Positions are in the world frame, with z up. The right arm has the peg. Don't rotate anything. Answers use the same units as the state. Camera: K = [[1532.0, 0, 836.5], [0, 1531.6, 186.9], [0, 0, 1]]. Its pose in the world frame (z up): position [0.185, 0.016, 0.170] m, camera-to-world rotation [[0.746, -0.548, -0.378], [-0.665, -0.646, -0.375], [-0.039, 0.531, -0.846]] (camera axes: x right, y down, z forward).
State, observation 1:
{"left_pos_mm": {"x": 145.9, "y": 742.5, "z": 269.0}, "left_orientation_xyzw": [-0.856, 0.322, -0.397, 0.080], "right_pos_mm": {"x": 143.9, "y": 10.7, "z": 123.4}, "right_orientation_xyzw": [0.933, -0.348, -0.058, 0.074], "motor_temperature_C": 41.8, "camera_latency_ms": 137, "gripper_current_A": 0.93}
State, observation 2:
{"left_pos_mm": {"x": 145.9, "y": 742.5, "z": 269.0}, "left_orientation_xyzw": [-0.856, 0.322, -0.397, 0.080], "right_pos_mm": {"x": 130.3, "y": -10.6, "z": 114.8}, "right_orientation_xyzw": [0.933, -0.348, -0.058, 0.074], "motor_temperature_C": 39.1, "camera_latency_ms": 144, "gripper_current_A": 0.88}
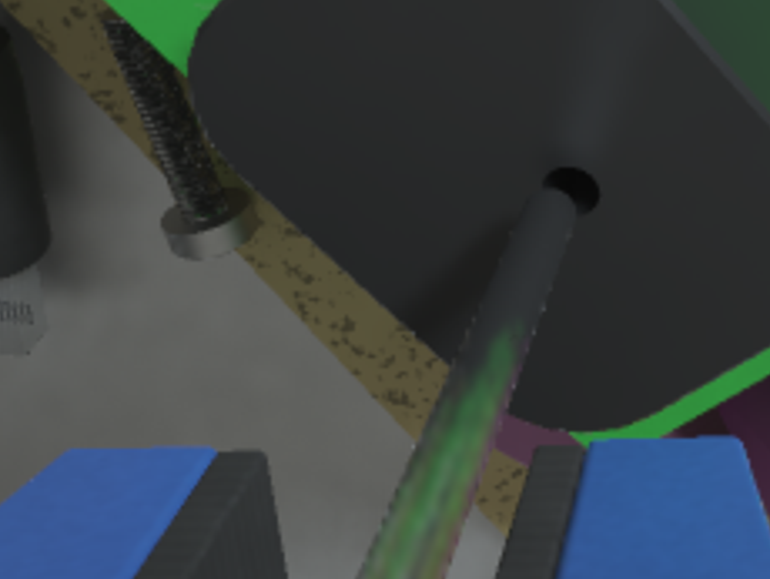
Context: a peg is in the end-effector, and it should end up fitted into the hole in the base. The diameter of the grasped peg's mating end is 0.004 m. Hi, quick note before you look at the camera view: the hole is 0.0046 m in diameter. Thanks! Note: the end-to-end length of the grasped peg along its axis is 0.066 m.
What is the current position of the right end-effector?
{"x": 130.3, "y": -10.6, "z": 114.8}

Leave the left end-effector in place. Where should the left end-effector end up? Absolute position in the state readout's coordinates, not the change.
{"x": 145.9, "y": 742.5, "z": 269.0}

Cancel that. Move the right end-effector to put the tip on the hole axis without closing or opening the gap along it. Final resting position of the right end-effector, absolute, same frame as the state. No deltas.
{"x": 131.1, "y": -11.3, "z": 114.8}
